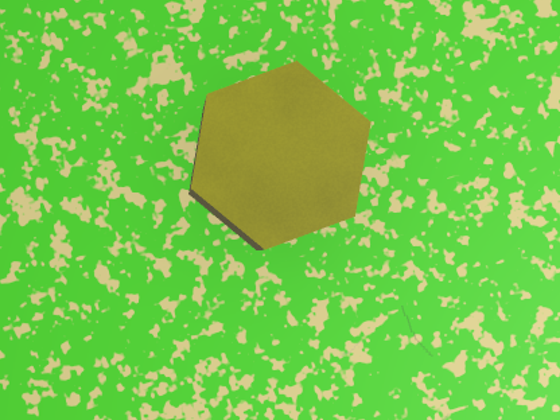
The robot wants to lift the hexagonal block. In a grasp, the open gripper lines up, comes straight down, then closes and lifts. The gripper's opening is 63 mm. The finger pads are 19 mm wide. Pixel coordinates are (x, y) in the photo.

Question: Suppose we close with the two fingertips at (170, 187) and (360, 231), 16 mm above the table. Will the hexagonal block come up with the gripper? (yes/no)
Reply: yes
